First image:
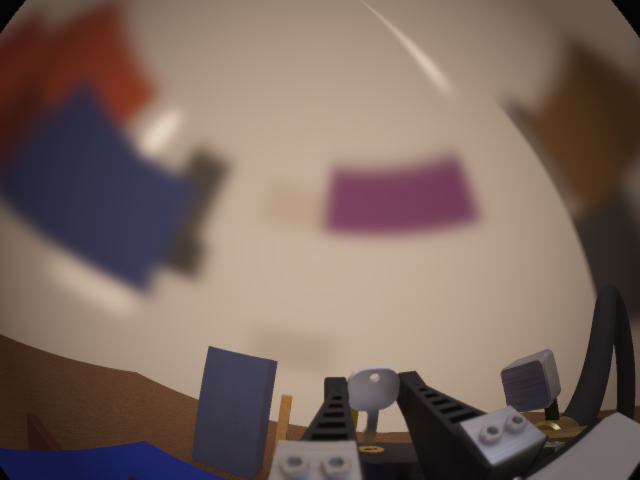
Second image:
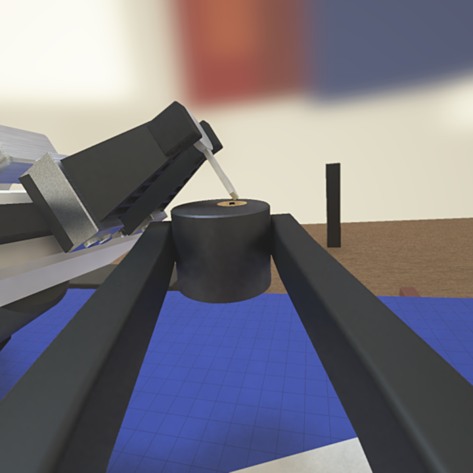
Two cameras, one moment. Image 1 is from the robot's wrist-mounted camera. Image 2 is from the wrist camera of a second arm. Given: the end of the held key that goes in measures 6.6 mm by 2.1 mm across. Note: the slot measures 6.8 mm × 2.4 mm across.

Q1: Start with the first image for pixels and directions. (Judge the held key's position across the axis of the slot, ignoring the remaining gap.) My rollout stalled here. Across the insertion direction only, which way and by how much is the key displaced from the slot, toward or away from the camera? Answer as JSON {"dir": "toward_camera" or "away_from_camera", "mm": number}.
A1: {"dir": "away_from_camera", "mm": 1.3}

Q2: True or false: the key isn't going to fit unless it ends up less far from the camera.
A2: True

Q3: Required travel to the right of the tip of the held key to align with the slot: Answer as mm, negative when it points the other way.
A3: +2.0

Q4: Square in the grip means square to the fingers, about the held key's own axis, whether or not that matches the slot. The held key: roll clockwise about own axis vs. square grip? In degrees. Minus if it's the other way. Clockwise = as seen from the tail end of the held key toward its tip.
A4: 0.0

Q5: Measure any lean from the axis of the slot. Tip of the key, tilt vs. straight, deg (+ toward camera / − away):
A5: -32.4°

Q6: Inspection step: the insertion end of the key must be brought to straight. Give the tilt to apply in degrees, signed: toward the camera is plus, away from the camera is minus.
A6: 32.4°

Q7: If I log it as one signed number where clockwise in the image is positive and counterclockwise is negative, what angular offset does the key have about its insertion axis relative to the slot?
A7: 11.7°
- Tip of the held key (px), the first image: (367, 445)
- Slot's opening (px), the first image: (370, 449)
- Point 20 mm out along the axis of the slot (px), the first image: (375, 411)
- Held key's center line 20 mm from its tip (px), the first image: (370, 415)
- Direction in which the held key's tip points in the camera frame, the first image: [0.01, 1.00, 0.00]
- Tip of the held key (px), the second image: (236, 198)
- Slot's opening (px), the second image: (232, 203)
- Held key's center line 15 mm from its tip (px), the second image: (218, 168)
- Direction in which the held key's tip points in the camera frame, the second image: [0.53, 0.85, 0.01]
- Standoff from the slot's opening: 1.7 mm
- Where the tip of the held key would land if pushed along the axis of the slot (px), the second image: (236, 202)
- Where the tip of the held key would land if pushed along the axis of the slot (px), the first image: (366, 448)

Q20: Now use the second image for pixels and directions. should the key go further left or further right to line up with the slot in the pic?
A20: further left

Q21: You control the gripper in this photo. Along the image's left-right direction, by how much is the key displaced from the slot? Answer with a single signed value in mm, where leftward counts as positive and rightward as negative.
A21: -2.1 mm
